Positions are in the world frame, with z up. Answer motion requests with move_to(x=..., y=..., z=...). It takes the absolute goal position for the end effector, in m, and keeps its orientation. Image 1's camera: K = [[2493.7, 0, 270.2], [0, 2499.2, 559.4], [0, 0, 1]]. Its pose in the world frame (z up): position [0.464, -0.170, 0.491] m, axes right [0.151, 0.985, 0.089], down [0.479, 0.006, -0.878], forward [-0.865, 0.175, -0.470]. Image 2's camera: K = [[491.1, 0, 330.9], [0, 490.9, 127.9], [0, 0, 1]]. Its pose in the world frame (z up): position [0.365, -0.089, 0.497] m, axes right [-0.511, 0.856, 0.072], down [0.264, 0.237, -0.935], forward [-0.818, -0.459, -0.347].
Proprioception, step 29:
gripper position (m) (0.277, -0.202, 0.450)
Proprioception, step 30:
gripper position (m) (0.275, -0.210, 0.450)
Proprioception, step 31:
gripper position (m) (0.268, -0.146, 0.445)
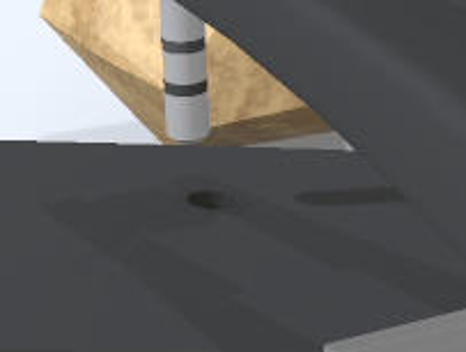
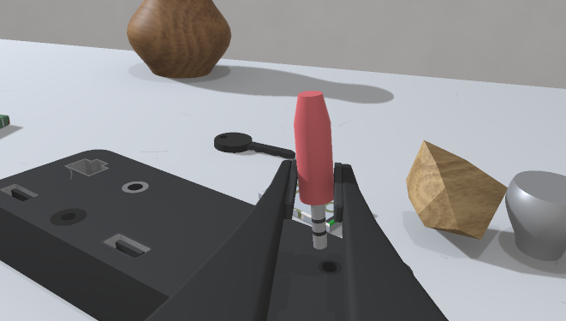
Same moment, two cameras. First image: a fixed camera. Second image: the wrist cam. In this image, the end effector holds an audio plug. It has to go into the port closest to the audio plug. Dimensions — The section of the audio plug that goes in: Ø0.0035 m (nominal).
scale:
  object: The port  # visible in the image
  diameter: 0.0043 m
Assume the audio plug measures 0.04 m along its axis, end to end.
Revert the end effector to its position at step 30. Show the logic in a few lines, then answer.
Now at (0.268, -0.146, 0.445)
Move by (0.007, -0.064, 0.005)
x: 0.268 + 0.007 = 0.275
y: -0.146 - 0.064 = -0.210
z: 0.445 + 0.005 = 0.450
So: move_to(x=0.275, y=-0.210, z=0.450)

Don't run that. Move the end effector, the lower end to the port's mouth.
move_to(x=0.267, y=-0.144, z=0.439)
